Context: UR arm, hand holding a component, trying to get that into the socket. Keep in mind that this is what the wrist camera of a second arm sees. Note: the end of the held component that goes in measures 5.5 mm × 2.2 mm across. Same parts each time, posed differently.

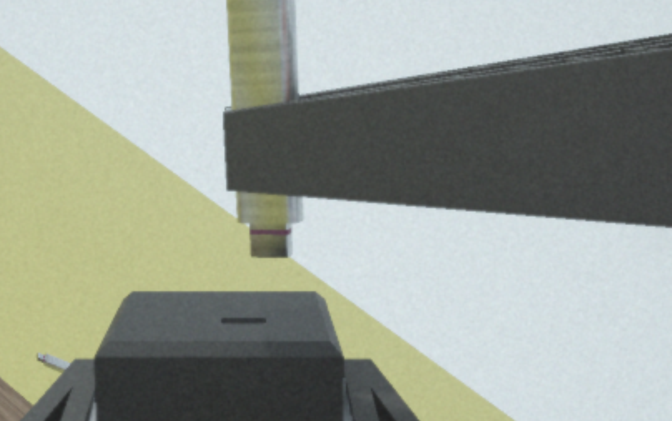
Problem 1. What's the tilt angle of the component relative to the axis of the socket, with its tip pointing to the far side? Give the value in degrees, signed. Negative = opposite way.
0
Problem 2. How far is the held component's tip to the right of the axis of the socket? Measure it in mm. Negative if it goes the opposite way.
3.9
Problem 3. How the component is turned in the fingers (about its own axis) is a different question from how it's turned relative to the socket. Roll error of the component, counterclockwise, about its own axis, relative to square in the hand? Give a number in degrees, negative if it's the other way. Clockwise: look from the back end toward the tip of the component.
-21
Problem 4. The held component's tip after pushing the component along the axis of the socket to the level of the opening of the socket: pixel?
(271, 320)

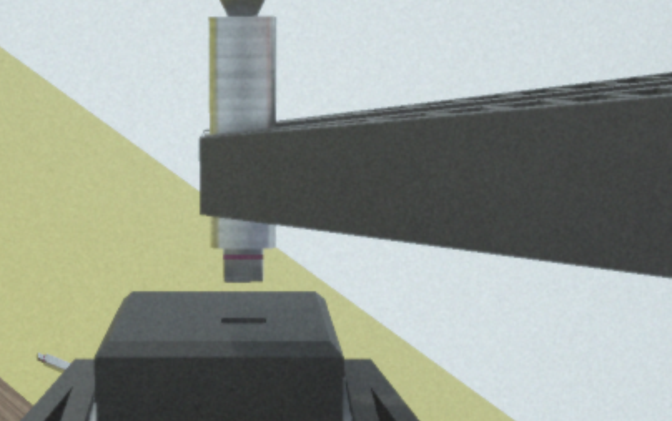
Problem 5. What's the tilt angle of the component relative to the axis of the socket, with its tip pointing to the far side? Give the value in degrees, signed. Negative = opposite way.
0
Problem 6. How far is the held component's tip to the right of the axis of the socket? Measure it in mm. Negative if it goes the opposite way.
0.0
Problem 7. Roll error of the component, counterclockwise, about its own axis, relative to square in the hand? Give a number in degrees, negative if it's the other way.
0
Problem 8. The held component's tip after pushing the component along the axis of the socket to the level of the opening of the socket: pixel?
(243, 320)

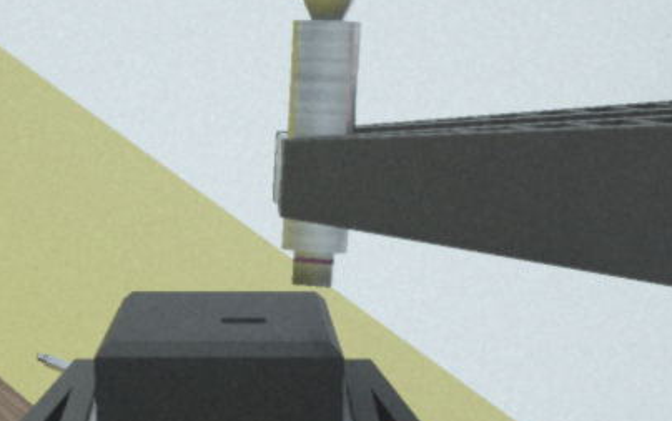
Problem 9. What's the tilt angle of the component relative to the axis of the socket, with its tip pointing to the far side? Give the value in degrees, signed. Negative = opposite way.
-2
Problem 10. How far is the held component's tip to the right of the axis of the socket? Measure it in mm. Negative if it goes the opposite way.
9.5
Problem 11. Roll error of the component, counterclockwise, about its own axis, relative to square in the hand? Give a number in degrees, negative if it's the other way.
-13
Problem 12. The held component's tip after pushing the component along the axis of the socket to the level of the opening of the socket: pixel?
(312, 320)

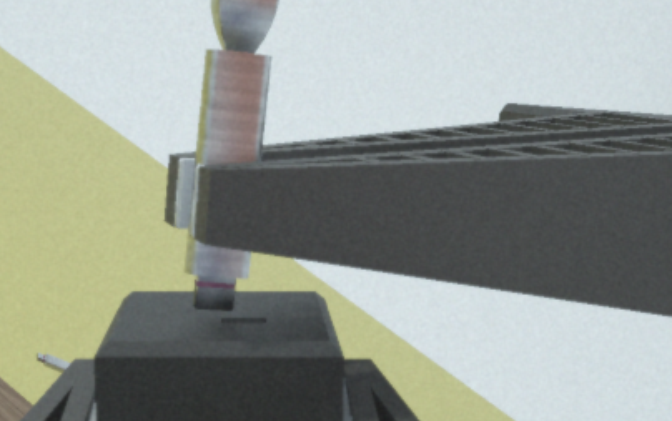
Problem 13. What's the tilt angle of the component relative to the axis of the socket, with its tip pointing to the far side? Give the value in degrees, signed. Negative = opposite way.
-4
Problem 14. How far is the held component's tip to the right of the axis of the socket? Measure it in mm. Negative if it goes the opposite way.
-4.3
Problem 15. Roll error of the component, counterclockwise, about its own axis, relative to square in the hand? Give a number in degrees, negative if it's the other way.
-11
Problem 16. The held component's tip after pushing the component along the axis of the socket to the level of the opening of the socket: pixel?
(212, 317)

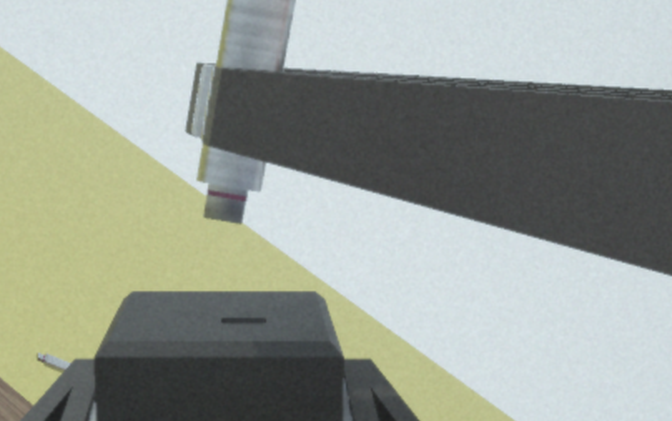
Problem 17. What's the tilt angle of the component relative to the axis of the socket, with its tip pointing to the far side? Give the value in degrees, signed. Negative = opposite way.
0
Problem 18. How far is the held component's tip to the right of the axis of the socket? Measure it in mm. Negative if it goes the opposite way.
-2.8
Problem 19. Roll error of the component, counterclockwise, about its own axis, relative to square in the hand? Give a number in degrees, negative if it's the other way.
-13
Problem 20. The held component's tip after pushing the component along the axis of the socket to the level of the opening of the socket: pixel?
(223, 319)

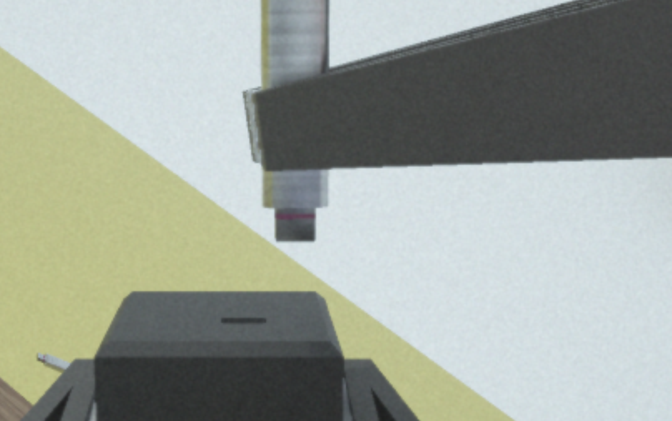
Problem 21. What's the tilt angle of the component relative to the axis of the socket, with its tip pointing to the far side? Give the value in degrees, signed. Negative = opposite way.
2
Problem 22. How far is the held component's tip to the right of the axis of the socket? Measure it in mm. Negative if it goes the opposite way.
7.1
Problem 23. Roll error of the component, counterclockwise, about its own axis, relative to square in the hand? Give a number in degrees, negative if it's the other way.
-4
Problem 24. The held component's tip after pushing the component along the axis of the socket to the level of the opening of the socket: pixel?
(294, 320)

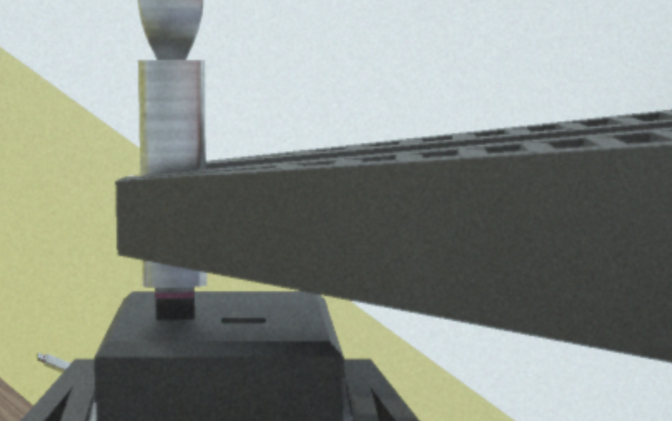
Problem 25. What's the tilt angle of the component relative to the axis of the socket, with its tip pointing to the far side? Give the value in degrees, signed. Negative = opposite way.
0
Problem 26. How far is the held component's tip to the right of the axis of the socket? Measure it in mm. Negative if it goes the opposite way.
-9.5
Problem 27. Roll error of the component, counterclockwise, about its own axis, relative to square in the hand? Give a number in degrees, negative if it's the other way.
16
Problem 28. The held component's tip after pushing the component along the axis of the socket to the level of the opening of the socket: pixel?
(175, 319)

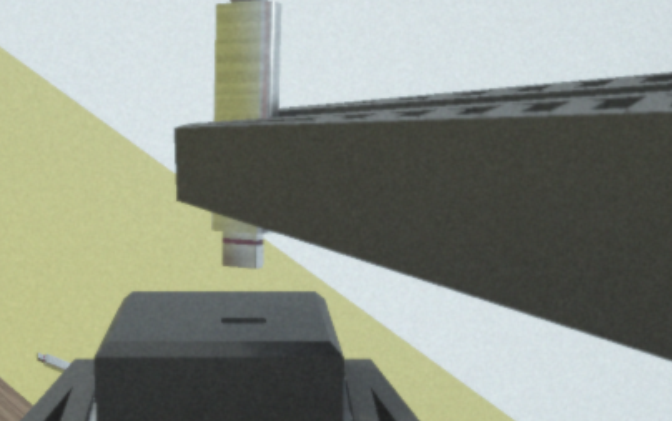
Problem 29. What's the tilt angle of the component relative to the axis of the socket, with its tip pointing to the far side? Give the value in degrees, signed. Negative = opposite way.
-5
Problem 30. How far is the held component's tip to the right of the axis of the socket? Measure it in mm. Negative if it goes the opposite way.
-0.1
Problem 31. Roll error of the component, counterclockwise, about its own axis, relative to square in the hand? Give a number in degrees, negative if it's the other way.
0
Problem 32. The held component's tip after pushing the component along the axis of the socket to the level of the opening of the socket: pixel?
(242, 320)
